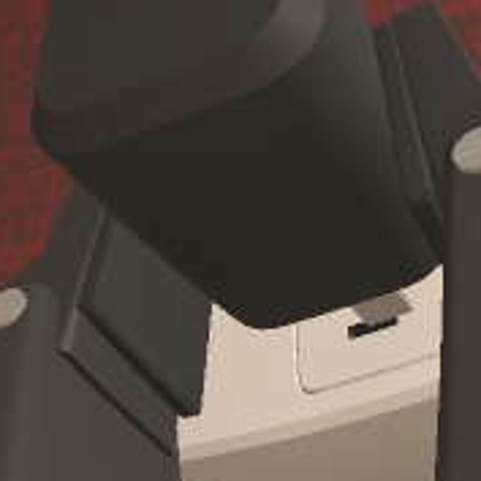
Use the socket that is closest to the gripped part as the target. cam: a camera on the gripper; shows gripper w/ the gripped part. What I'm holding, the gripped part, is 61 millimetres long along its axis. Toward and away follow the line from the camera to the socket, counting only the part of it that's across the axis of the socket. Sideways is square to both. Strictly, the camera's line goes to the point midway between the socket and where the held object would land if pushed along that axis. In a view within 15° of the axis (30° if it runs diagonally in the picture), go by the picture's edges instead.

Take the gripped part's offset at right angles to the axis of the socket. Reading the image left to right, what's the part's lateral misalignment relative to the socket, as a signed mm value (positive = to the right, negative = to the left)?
+2.9 mm

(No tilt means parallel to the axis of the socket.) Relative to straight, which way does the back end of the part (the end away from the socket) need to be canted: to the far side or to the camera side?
Far side

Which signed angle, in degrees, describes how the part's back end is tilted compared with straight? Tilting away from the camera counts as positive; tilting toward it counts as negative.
-11°

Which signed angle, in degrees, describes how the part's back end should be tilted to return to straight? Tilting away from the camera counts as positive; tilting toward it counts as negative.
+11°

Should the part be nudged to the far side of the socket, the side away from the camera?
Yes
